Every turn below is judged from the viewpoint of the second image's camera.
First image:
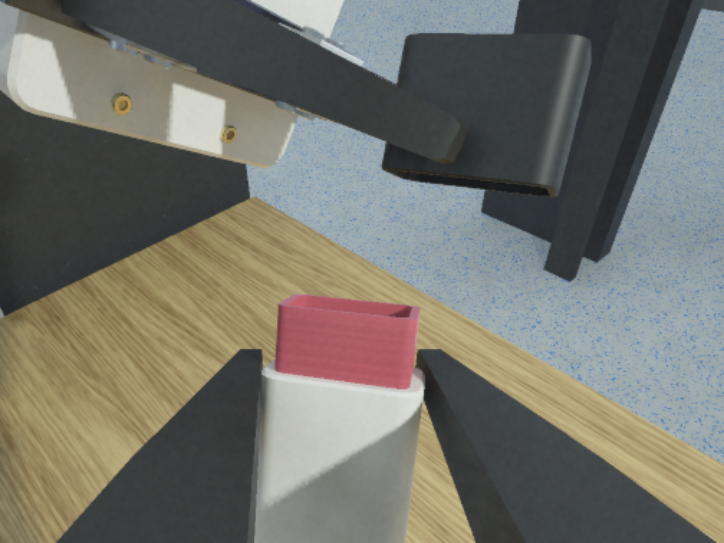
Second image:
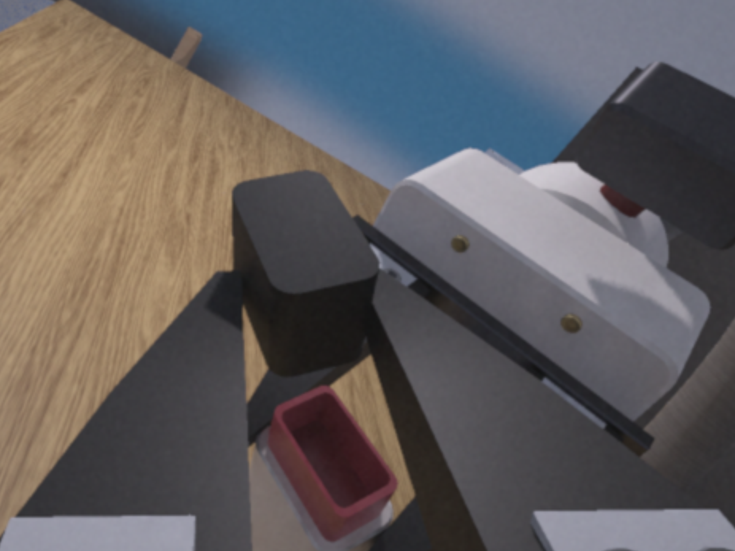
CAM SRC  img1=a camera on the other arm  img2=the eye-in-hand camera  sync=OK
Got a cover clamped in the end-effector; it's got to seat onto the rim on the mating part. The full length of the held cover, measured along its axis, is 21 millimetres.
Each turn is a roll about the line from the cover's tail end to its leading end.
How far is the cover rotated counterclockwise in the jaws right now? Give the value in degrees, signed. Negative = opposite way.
+15

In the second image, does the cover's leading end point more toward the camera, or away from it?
Away

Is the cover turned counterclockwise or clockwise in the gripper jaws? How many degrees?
Counterclockwise, 15°
